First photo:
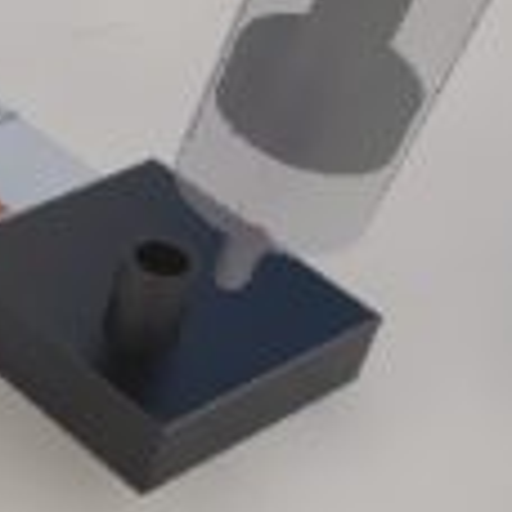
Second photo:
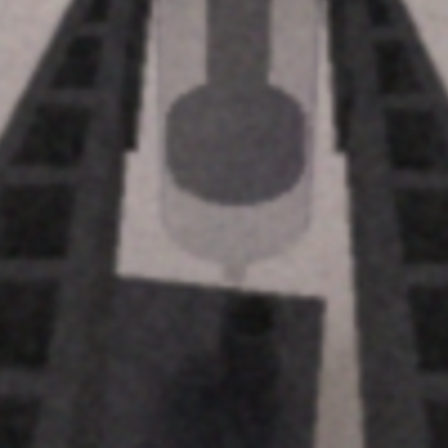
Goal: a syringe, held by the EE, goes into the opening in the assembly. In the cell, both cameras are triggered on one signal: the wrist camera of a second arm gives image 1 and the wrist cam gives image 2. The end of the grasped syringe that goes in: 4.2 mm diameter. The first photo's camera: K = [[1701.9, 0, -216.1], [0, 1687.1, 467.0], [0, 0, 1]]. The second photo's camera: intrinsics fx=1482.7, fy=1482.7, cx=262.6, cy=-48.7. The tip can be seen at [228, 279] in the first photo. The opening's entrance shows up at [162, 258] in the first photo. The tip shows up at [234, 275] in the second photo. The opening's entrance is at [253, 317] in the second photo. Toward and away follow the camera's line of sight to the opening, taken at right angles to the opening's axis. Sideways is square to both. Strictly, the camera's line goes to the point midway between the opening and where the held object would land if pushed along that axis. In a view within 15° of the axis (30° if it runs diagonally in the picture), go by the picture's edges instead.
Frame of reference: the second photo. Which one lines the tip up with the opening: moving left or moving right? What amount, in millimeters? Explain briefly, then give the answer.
Tip at [234, 275], opening at [253, 317]
Gap along the axis ≈ 0.3 mm
Pushed straight in, it lands at [234, 276]
Its miss has a component of 21.7 px left
Scale that way ≈ 7.27 px/mm
Offset = 21.7 / 7.27 = 3.0 mm
Answer: right, 3.0 mm
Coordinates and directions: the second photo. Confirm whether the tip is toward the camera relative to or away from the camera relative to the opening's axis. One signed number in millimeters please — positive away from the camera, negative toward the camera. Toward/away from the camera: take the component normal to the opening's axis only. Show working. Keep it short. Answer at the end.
The second photo: tip at [234, 275], opening at [253, 317]
The first photo: tip at [228, 279], opening at [162, 258]
Let g be the gap along the axis, d the offset away from the second photo's camera, and s the offset to the right in the second photo
s ≈ -3.0 mm
In the second photo it looks 5.5 mm out along the axis: 0.62 g + 0.78 d + 0.01 s = 5.5
In the first photo it looks -0.3 mm out along the axis: 0.82 g - 0.3 d - 0.49 s = -0.3
Solving: g = 0.3 mm, d = 6.8 mm
Answer: 6.8
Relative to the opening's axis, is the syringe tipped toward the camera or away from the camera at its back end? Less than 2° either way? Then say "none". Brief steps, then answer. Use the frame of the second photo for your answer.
Tip at [234, 275]
30 mm back along its center line: [237, 106]
If it were straight, that would be at [244, 120]
The difference has a component of 13.8 px away from the camera
At about 5.48 px/mm, that's 13.8 / 5.48 = 2.5 mm
Its back end leans asin(2.5 / 30) = 5° that way, so its tip points toward the camera
Answer: away
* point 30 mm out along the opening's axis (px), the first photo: [237, 12]
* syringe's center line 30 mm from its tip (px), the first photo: [341, 43]
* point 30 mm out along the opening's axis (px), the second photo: [265, 162]
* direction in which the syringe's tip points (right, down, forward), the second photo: [-0.02, 0.84, 0.54]
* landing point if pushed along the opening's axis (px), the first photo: [227, 281]
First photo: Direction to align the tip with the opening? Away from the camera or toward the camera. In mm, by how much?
away, 0.8 mm
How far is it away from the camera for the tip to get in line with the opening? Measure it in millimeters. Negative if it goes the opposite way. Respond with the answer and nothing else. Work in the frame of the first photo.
0.8
